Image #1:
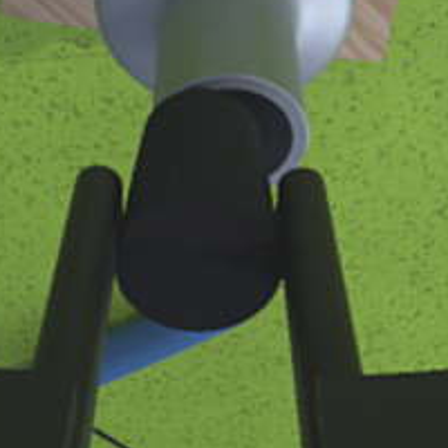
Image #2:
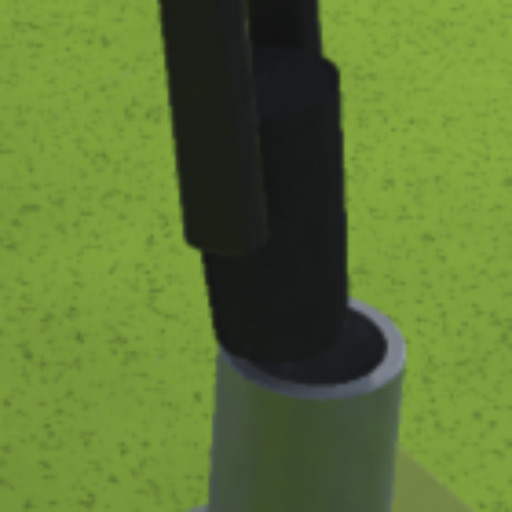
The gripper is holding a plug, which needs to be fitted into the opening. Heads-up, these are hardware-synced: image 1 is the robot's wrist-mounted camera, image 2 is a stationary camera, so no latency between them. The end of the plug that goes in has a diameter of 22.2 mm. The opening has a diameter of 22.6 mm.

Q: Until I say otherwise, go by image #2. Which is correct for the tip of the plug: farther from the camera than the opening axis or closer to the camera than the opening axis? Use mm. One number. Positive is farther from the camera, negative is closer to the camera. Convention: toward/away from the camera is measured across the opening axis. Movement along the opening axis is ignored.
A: -4.0
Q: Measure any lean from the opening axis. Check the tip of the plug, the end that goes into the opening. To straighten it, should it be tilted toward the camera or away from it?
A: Away from it
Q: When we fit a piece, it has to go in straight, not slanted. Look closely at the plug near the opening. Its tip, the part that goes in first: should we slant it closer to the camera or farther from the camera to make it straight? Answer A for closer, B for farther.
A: B
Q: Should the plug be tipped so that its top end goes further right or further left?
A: right
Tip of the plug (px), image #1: (200, 140)
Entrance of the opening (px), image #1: (229, 139)
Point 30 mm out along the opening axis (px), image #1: (232, 249)
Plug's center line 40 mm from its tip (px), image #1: (198, 266)
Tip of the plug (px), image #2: (281, 325)
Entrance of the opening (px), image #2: (311, 340)
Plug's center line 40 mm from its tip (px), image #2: (258, 84)
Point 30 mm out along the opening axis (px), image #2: (325, 168)
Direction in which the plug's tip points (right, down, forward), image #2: [0.11, 0.93, 0.36]
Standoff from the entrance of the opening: 5.0 mm
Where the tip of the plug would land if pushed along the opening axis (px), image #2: (279, 353)
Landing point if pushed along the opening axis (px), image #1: (200, 124)
